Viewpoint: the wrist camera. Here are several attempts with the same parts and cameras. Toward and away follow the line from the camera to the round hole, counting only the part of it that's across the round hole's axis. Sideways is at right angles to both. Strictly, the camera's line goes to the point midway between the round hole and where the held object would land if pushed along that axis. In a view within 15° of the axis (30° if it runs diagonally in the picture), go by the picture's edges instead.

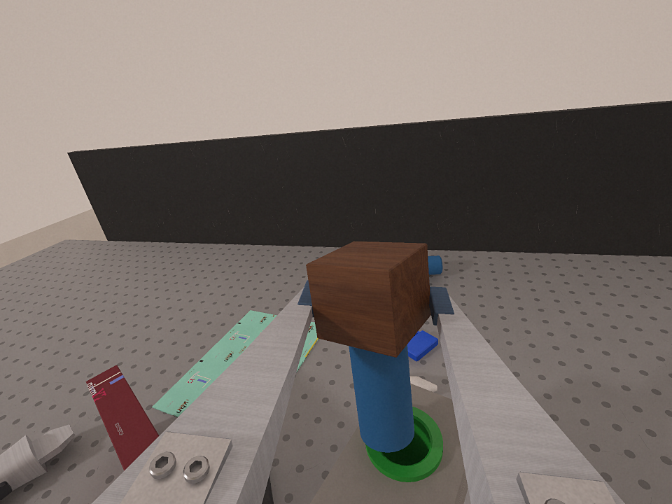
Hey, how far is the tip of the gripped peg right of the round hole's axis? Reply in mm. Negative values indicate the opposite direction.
-8
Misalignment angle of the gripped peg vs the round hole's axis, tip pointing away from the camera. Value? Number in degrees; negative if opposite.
-12
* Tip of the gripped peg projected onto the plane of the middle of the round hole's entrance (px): (388, 445)
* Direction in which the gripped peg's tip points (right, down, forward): [0.13, 0.96, 0.25]
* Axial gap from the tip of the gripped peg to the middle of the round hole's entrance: 9 mm

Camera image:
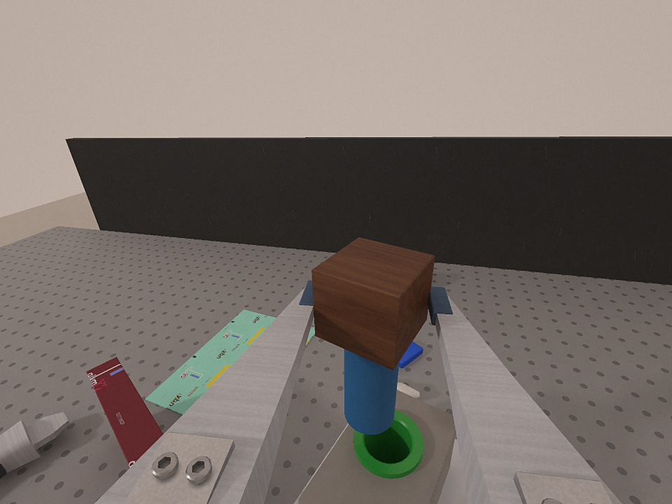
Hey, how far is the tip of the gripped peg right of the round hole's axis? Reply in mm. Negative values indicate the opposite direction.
-11
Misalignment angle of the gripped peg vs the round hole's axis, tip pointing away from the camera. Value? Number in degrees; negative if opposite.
0
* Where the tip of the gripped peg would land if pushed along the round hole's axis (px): (368, 440)
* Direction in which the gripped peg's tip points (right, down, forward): [0.02, 0.90, 0.44]
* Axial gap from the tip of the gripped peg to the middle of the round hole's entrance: 22 mm

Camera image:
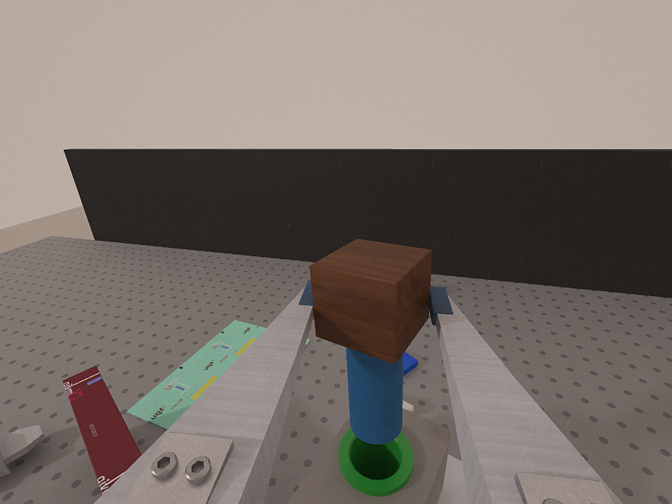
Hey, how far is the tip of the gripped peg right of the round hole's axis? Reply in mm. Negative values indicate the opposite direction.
0
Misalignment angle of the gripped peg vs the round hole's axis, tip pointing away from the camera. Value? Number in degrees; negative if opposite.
-3
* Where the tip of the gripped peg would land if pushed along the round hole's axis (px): (375, 448)
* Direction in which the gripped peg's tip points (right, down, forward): [0.06, 0.94, 0.34]
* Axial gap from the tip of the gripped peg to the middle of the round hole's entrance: 18 mm

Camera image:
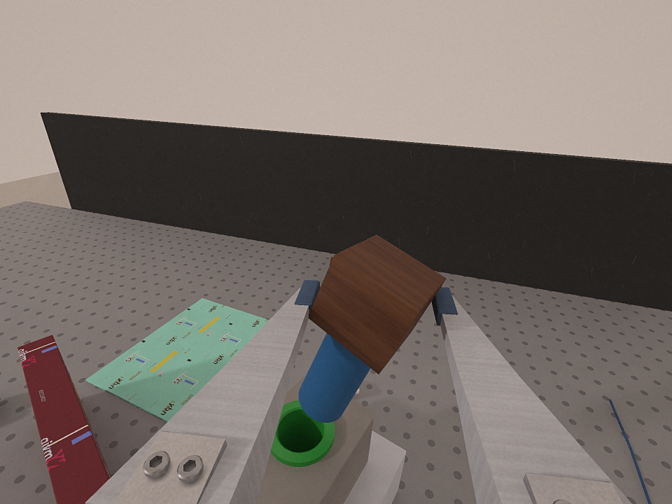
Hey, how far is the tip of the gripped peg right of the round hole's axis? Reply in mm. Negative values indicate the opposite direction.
+11
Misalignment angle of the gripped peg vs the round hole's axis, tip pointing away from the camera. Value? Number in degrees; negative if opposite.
+5
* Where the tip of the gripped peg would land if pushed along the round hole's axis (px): (319, 430)
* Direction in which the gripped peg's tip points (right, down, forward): [-0.35, 0.81, 0.47]
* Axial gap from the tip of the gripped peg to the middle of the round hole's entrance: 25 mm

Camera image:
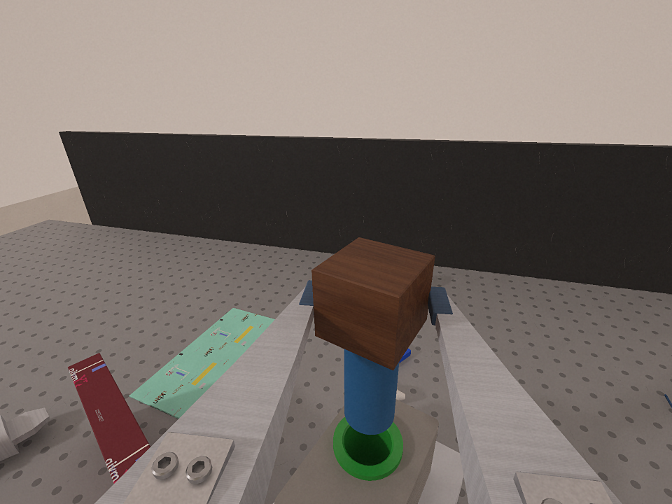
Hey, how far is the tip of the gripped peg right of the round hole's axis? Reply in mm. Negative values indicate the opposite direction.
0
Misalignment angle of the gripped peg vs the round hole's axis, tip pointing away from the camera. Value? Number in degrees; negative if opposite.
0
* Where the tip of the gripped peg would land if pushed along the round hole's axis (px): (368, 439)
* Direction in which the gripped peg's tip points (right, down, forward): [0.02, 0.90, 0.44]
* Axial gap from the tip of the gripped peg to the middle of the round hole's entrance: 21 mm

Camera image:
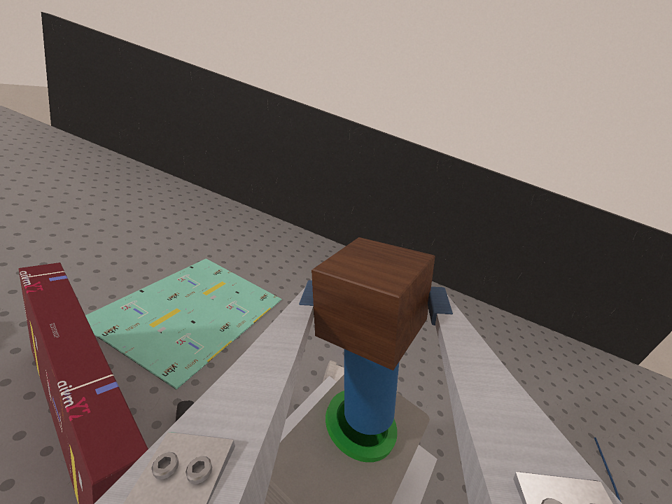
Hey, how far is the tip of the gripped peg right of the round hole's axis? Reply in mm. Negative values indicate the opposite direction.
+1
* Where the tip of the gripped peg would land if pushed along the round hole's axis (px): (366, 418)
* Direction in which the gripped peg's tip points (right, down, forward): [0.02, 0.90, 0.44]
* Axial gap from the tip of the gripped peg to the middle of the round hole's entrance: 4 mm

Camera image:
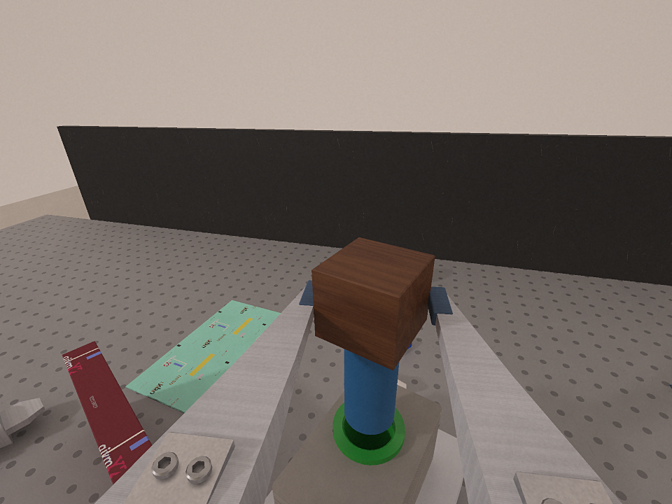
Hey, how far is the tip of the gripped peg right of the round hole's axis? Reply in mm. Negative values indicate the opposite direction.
0
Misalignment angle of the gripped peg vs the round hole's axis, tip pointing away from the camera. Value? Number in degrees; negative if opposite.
0
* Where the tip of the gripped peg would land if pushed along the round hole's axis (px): (368, 424)
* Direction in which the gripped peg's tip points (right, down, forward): [0.02, 0.90, 0.44]
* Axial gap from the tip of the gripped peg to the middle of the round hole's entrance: 9 mm

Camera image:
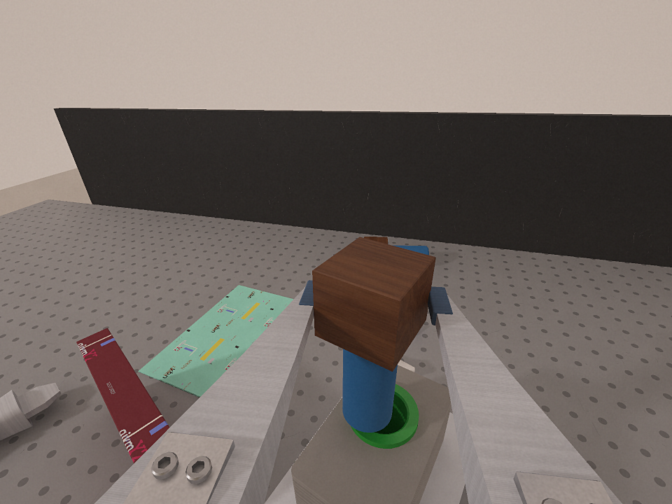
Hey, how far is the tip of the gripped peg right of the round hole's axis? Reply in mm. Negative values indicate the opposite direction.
-9
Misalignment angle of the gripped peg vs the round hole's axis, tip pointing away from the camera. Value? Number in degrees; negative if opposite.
-2
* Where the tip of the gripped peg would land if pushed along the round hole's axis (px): (366, 417)
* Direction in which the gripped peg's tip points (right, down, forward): [0.00, 0.89, 0.46]
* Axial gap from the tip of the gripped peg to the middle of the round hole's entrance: 5 mm
